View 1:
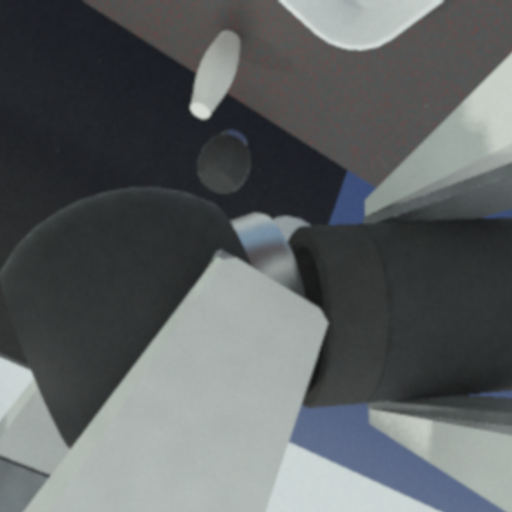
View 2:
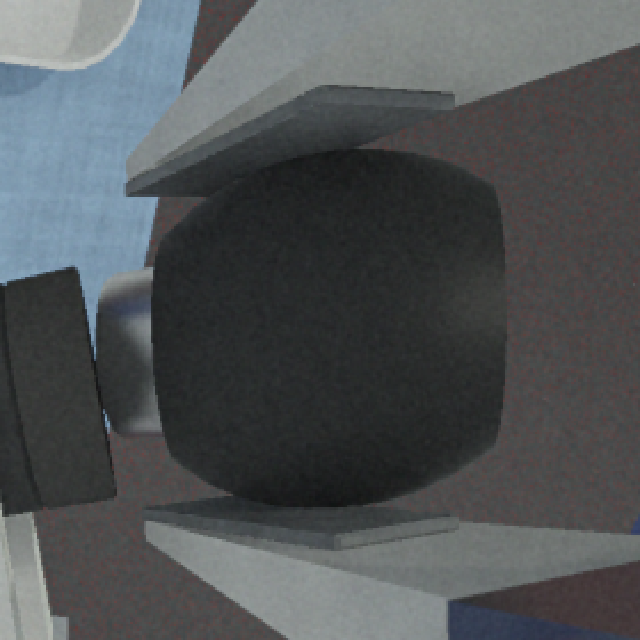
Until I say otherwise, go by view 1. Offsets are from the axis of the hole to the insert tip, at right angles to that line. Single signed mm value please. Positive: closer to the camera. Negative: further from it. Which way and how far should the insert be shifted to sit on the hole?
1.7
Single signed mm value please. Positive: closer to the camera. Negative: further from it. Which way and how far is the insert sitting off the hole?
-1.7
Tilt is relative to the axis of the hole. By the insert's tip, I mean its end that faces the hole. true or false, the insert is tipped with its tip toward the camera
false
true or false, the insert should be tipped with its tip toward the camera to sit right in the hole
true
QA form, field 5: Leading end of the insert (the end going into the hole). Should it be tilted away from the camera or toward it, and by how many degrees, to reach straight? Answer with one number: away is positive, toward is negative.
-3°
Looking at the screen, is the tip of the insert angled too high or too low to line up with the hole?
Too high
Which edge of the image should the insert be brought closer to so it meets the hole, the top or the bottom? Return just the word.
bottom
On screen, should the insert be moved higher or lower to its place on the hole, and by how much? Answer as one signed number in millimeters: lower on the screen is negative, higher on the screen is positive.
-7.0 mm
